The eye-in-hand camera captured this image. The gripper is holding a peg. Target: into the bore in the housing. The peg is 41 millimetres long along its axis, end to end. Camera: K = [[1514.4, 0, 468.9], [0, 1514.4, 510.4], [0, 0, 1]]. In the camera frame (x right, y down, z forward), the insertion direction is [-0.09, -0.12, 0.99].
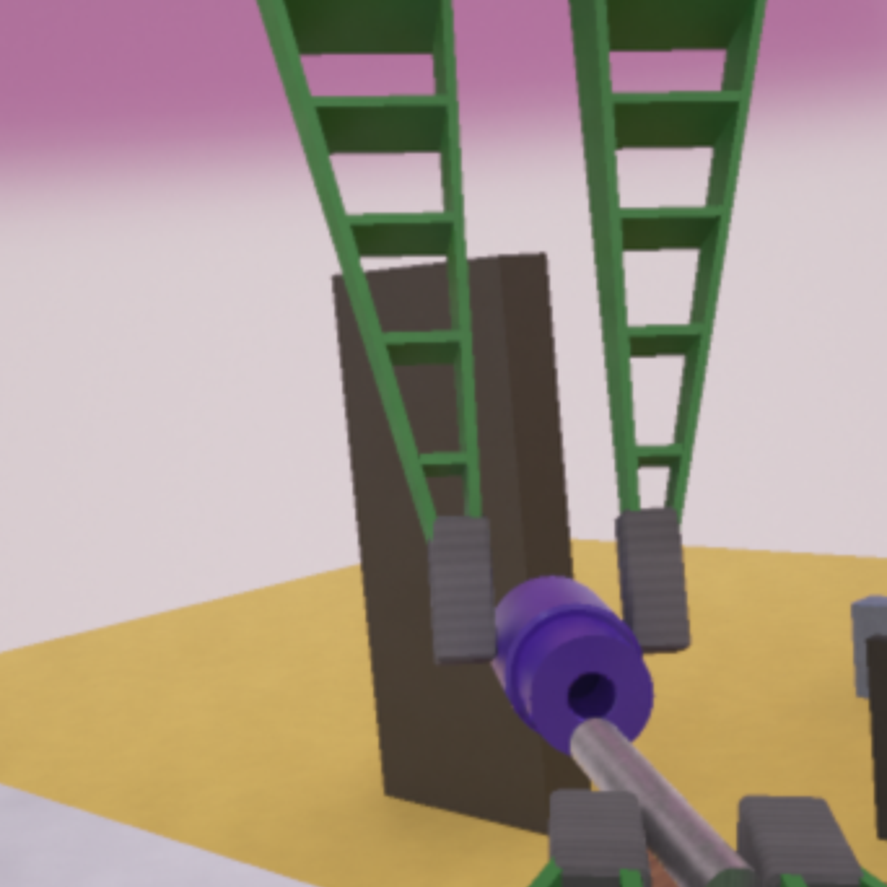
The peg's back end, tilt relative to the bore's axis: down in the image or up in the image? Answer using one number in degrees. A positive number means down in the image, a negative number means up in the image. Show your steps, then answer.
Tip at [595, 743]
30 mm back along its center line: [689, 849]
If it were straight, that would be at [657, 839]
The difference has a component of 11.8 px down in the image
At about 11.24 px/mm, that's 11.8 / 11.24 = 1.0 mm
Its back end leans asin(1.0 / 30) = 2° that way, so its tip points up in the image
=> 2
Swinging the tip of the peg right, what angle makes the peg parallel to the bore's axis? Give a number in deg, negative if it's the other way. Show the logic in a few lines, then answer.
Tip at [595, 743]
30 mm back along its center line: [689, 849]
If it were straight, that would be at [657, 839]
The difference has a component of 32.7 px right
At about 11.45 px/mm, that's 32.7 / 11.45 = 2.9 mm
Its back end leans asin(2.9 / 30) = 6° that way, so its tip points left
=> 6
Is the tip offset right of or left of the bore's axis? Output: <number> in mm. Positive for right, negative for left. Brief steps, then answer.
Tip at [595, 743], bore at [592, 697]
Gap along the axis ≈ 21.0 mm
Pushed straight in, it lands at [564, 695]
Its miss has a component of 27.9 px left
Scale that way ≈ 8.31 px/mm
Offset = 27.9 / 8.31 = 3.4 mm
=> -3.4
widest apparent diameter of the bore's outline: 48 px
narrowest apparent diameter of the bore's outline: 46 px
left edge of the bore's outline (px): [568, 697]
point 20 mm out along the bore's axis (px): [625, 743]
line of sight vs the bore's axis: 17°
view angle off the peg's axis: 24°
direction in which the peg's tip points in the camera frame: [-0.19, -0.15, 0.97]
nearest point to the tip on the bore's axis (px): [626, 745]
